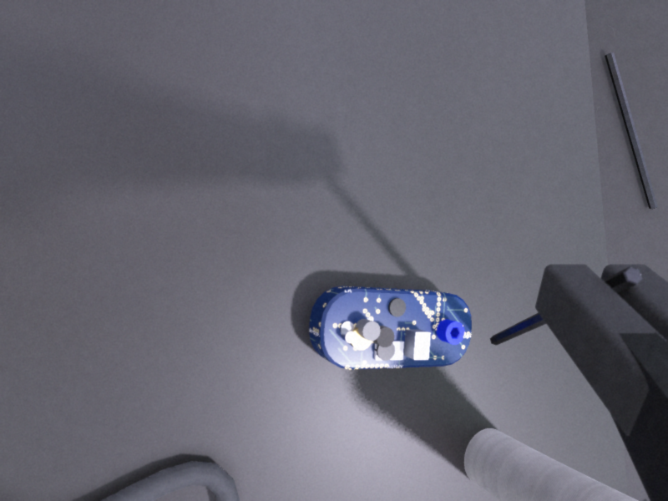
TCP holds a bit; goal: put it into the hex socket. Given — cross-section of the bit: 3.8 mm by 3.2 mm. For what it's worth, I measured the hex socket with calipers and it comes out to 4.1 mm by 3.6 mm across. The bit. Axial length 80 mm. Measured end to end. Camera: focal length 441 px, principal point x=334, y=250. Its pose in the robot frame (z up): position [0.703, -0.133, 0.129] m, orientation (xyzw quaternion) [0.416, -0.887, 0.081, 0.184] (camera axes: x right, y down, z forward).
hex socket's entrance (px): x=455, y=333
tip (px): x=494, y=340
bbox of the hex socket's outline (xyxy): [450, 328, 459, 338]
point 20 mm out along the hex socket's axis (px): x=496, y=344
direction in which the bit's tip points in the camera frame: [0.00, 0.35, 0.94]
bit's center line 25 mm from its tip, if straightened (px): x=552, y=356
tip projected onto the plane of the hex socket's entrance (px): x=492, y=339

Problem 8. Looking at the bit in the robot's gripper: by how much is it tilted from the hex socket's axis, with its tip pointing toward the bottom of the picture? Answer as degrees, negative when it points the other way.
14

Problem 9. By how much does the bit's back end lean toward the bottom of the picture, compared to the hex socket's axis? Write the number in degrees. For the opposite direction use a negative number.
-14

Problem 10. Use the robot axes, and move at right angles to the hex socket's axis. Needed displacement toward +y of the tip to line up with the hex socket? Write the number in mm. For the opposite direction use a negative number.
10.5

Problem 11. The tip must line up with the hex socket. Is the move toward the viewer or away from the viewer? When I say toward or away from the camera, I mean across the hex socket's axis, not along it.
toward

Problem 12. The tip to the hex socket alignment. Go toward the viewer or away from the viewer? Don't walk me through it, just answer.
toward

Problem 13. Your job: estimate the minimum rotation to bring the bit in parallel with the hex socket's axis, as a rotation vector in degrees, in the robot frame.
[3, -31, 0]

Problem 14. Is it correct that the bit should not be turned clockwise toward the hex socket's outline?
Yes

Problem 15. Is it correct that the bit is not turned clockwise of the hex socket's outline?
No

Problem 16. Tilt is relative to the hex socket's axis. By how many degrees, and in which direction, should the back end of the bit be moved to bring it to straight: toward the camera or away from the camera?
28°, away from the camera

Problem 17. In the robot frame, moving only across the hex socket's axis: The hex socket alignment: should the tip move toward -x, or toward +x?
+x

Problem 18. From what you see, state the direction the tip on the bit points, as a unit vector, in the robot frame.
[-0.51, -0.05, -0.86]

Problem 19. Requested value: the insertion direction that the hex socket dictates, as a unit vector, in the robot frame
[0.00, 0.00, -1.00]
